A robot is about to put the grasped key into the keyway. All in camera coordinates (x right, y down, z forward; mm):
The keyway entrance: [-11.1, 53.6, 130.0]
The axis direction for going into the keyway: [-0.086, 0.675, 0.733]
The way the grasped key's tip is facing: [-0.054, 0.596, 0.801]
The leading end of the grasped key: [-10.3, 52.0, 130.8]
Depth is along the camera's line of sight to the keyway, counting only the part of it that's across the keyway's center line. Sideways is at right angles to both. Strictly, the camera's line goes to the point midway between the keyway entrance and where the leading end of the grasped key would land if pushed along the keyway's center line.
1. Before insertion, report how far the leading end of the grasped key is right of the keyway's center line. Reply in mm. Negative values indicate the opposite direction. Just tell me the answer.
1
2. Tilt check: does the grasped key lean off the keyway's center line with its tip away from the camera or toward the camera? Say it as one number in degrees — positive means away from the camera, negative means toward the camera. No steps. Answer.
6
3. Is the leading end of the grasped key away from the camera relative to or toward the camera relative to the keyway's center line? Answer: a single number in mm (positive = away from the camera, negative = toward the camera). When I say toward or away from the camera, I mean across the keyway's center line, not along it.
2
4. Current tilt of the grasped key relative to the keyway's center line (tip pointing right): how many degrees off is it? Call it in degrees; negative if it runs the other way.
2
